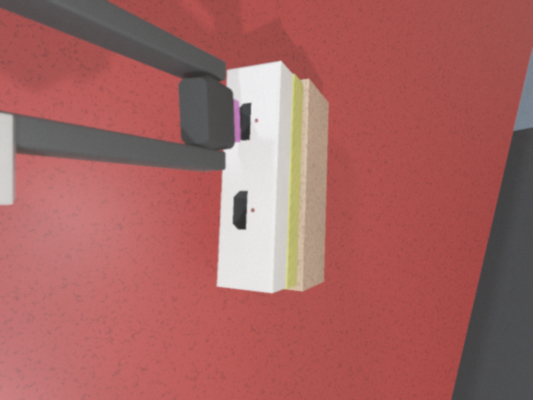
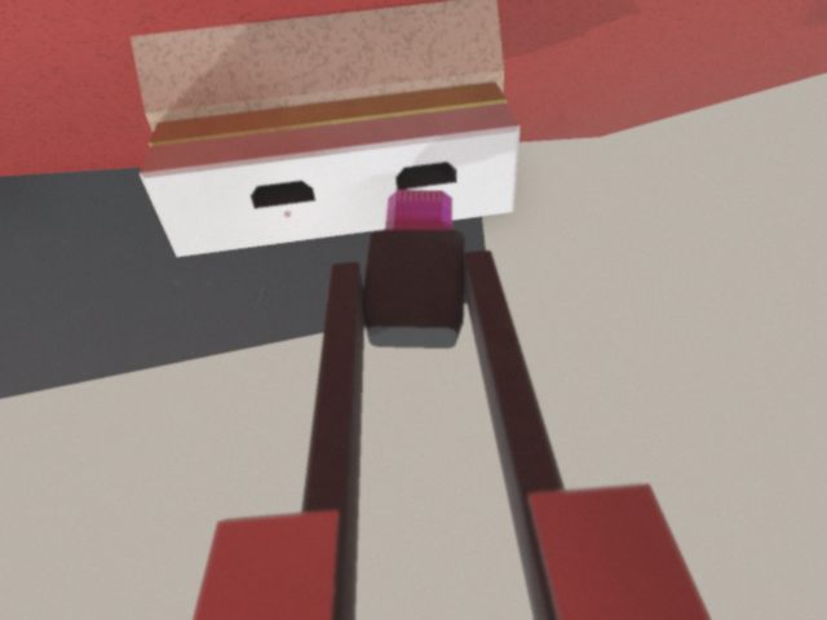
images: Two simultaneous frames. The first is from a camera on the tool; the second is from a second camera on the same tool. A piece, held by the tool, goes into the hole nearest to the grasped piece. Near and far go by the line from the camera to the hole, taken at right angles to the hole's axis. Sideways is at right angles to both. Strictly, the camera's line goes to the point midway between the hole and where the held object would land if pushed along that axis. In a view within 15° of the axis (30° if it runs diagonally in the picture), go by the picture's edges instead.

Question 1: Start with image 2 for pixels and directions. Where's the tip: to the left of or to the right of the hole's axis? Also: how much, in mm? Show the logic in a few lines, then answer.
Tip at (420, 198), hole at (426, 175)
Gap along the axis ≈ 10.7 mm
Pushed straight in, it lands at (414, 177)
Its miss has a component of 11.8 px to the left
Scale that way ≈ 3.63 px/mm
Offset = 11.8 / 3.63 = 3.3 mm
Answer: Left, 3.3 mm
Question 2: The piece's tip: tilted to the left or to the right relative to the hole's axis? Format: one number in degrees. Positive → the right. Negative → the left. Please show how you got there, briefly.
Tip at (420, 198)
30 mm back along its center line: (414, 293)
If it were straight, that would be at (440, 271)
The difference has a component of 31.6 px to the left
At about 4.36 px/mm, that's 31.6 / 4.36 = 7.2 mm
Its tail end leans asin(7.2 / 30) = 14° that way, so its tip points to the right
Answer: +14
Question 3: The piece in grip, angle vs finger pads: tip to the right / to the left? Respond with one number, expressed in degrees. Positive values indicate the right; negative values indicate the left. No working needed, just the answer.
+7
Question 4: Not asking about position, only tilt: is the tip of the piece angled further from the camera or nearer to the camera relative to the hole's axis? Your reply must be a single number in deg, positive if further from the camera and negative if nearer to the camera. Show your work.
Tip at (420, 198)
30 mm back along its center line: (414, 293)
If it were straight, that would be at (440, 271)
The difference has a component of 18.6 px further from the camera
At about 3.25 px/mm, that's 18.6 / 3.25 = 5.7 mm
Its tail end leans asin(5.7 / 30) = 11° that way, so its tip points nearer to the camera
Answer: -11
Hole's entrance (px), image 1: (243, 121)
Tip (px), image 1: (231, 122)
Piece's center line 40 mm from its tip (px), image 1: (195, 111)
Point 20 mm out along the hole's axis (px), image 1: (220, 108)
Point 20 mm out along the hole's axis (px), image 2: (438, 216)
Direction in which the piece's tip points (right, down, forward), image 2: [0.05, -0.85, 0.53]
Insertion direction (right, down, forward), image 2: [-0.14, -0.68, 0.72]
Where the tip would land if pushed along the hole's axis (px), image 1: (243, 128)
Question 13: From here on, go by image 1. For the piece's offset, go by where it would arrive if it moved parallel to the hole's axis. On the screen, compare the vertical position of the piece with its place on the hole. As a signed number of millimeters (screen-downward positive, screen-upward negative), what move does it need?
-2.7 mm
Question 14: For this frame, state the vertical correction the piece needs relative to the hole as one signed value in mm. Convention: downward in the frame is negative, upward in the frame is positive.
+2.7 mm
